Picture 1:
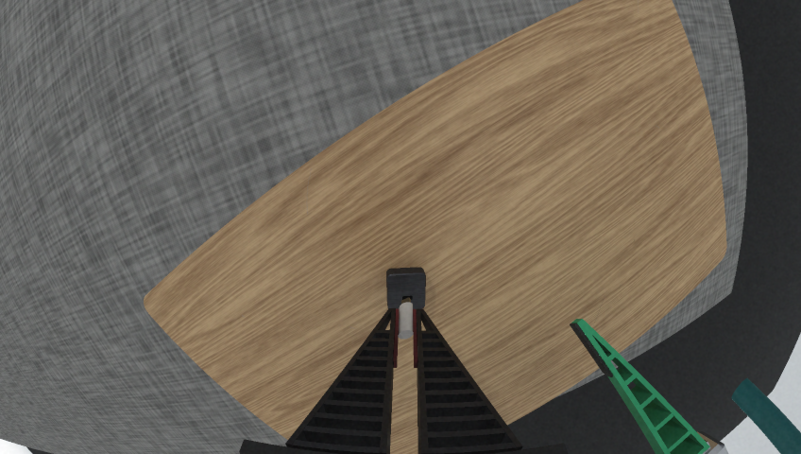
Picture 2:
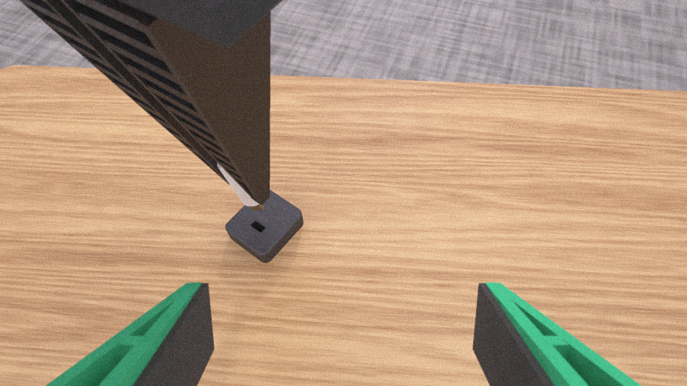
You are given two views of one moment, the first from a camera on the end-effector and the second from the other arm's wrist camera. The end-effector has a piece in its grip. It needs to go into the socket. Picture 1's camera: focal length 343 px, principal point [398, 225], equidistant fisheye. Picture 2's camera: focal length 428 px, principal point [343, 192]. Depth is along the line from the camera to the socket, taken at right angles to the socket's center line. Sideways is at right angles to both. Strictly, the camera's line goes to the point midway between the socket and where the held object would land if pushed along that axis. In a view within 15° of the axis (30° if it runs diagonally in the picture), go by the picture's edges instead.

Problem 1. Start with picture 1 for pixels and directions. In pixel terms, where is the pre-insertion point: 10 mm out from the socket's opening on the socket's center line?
[409, 307]
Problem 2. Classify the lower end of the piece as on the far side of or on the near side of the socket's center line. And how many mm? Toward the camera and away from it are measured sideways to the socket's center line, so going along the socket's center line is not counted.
Near side, 3.7 mm
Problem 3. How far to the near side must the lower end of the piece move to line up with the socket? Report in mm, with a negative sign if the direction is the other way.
-3.7
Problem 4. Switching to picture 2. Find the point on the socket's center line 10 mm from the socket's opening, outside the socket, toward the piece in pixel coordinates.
[252, 213]
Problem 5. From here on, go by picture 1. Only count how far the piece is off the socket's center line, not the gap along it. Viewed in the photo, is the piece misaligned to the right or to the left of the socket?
Left
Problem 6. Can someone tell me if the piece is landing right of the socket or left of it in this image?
It's landing left of it.
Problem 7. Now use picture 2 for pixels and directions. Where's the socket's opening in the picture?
[257, 226]
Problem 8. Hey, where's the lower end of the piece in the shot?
[257, 208]
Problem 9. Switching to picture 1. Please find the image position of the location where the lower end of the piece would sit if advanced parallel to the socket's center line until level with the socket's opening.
[404, 293]
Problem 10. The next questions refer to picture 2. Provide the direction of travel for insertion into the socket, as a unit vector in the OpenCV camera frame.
[0.02, 0.54, 0.84]
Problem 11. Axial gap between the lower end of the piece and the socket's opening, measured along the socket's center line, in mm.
7.4 mm
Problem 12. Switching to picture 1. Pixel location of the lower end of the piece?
[406, 300]
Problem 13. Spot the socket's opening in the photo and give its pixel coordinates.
[407, 298]
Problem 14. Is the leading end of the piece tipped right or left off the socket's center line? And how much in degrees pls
Right, 7°
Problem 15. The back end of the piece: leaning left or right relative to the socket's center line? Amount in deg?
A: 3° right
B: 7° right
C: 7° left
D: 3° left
C
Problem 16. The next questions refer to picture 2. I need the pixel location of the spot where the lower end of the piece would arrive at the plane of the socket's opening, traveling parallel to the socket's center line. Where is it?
[261, 217]
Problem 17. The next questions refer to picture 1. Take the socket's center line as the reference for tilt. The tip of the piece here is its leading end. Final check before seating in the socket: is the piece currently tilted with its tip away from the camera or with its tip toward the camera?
It is tilted with its tip 3° toward the camera.
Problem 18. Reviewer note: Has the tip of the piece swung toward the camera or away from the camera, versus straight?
The tip has swung 3° toward the camera.
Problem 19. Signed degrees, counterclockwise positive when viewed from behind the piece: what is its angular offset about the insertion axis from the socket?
+29
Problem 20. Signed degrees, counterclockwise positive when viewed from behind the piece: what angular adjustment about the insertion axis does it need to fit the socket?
-29
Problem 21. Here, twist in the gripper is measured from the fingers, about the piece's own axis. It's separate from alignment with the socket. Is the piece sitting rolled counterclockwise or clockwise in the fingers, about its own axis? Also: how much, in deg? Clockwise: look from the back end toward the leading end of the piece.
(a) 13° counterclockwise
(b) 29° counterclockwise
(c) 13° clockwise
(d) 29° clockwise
b
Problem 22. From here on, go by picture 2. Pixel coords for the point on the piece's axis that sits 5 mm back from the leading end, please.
[252, 201]
